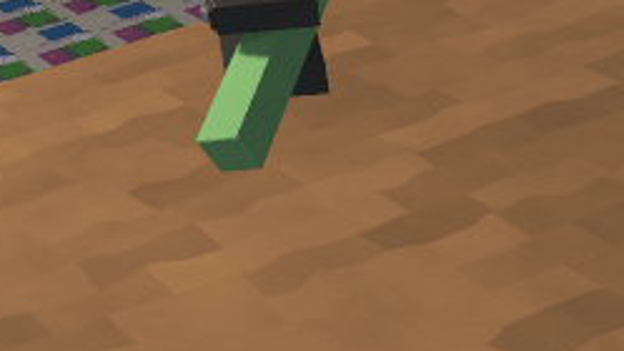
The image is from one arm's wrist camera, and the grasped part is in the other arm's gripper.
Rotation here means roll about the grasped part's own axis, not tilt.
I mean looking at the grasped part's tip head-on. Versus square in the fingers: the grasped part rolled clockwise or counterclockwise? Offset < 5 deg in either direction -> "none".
Counterclockwise
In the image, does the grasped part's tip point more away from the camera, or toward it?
Toward
